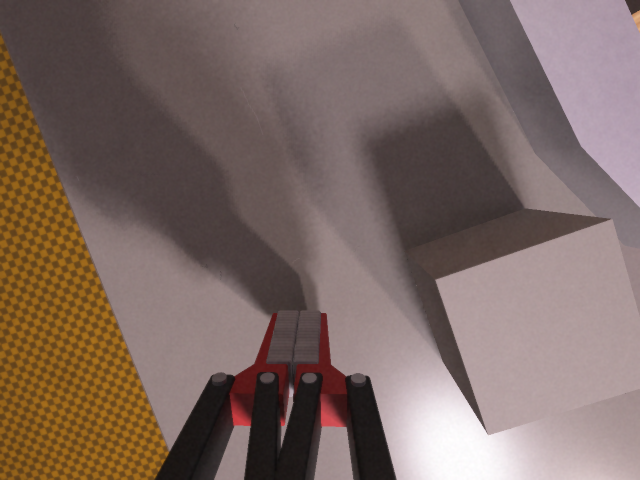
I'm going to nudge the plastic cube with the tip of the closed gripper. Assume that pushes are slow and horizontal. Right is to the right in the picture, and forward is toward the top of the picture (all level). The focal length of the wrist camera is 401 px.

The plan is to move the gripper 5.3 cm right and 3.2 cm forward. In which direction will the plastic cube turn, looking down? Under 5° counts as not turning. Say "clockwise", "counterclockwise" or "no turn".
clockwise

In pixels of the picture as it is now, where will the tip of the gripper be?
(432, 251)
